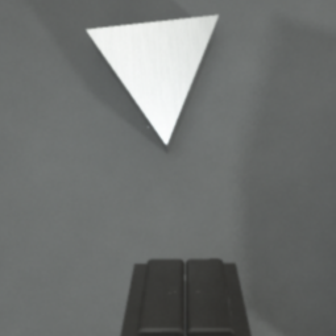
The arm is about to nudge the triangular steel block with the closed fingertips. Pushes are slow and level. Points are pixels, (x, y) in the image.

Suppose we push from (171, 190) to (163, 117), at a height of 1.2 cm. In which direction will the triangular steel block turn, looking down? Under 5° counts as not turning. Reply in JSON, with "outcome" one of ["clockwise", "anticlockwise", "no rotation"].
{"outcome": "no rotation"}
